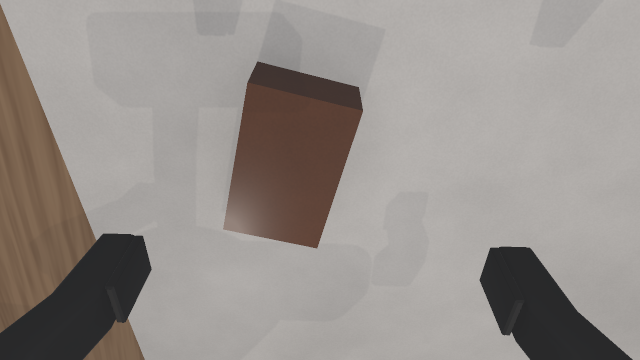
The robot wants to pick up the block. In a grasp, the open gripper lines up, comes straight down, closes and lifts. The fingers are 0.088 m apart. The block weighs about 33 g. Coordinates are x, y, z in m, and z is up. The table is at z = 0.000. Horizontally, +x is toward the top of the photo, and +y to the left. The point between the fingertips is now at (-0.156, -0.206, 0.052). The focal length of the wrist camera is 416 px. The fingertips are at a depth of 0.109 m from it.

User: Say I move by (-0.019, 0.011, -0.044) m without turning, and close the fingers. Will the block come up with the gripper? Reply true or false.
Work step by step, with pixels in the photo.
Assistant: Open fingertips: (173, 210) and (407, 218)
Their height above the table: 0.008 m
Way in: clear.
The fingers overlap it by 0.012 m from their tips.
Width at the pads: 0.034 m
Once gripped, the pads press on it head-on.
Weight: about 33 g
Center of mass: (289, 160), 0.025 m horizontally from the middle of where it's gripped
The pads can hold that.
Answer: true
